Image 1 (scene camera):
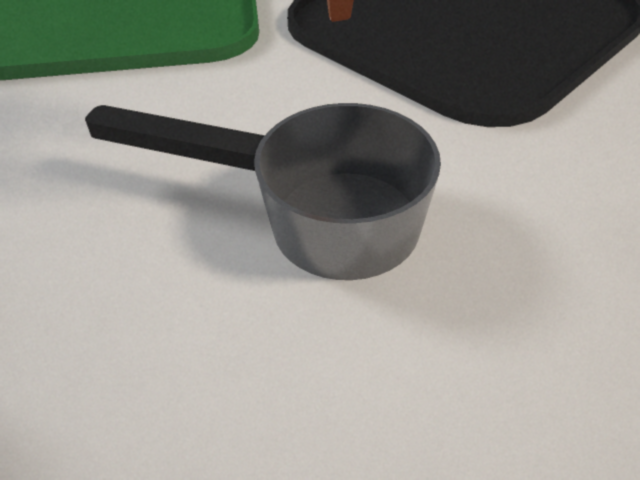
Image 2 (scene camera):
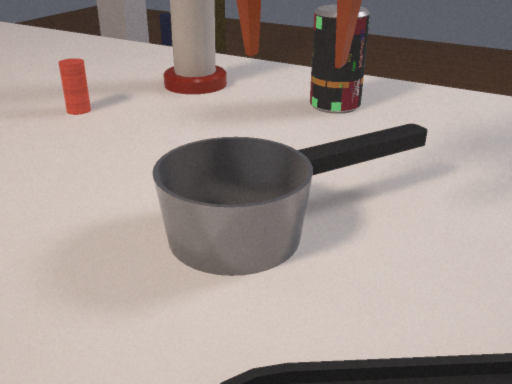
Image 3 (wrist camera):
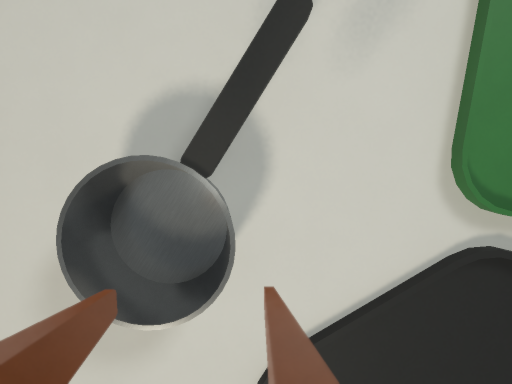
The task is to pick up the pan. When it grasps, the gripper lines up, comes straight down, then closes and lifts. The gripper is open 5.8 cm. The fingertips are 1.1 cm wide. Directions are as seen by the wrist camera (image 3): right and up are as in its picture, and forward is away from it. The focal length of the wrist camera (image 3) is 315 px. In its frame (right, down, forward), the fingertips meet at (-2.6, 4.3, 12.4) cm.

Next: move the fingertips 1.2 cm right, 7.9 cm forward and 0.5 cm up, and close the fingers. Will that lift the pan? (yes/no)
no

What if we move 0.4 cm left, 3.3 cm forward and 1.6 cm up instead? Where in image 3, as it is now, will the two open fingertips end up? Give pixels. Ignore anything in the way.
(137, 245) and (253, 243)

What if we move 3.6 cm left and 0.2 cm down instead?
(24, 307) and (172, 304)

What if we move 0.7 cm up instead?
(116, 283) and (264, 280)

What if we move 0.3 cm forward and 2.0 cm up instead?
(119, 249) and (263, 247)
